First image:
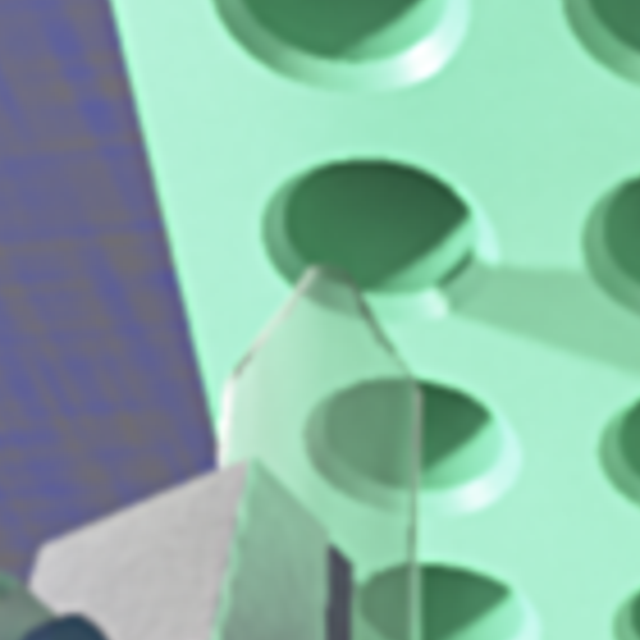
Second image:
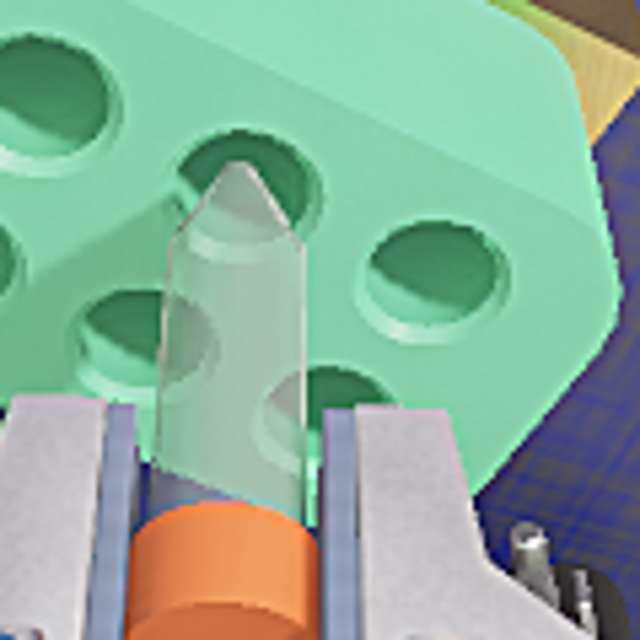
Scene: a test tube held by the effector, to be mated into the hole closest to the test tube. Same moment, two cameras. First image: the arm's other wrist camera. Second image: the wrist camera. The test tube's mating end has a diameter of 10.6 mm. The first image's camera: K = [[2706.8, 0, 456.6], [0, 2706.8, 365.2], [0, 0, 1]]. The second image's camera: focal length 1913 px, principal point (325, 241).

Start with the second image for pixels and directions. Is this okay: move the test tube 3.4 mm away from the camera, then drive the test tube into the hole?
No. Tilt the test tube's tail end 8° toward the camera, pivoting on its tip. Then make that move, and push it straight in.
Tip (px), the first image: (327, 281)
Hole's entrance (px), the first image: (378, 242)
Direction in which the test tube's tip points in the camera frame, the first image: [0.00, -0.71, 0.71]
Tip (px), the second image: (238, 173)
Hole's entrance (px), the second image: (241, 198)
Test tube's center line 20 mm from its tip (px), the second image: (232, 360)
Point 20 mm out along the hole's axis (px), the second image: (236, 358)
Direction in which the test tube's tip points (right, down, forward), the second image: [-0.01, -0.70, 0.71]
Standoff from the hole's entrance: 1.3 mm
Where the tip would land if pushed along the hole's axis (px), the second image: (239, 164)
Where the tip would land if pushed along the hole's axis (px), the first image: (331, 263)
